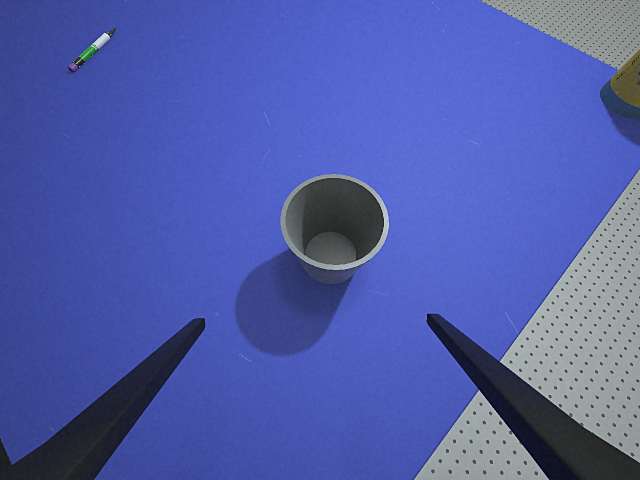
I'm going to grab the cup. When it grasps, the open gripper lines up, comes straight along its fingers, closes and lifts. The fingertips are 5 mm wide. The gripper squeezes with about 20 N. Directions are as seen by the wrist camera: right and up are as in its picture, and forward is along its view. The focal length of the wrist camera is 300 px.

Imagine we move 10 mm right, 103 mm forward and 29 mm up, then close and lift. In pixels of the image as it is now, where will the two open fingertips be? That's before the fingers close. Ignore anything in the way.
(270, 246) and (391, 244)

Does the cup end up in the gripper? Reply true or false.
true

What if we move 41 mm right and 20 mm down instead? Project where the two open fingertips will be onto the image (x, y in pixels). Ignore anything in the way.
(306, 371) and (526, 366)

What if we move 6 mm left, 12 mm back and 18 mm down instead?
(175, 381) and (421, 375)

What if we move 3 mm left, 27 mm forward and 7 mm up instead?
(219, 293) and (401, 289)

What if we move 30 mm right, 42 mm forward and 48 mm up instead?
(289, 214) and (453, 211)
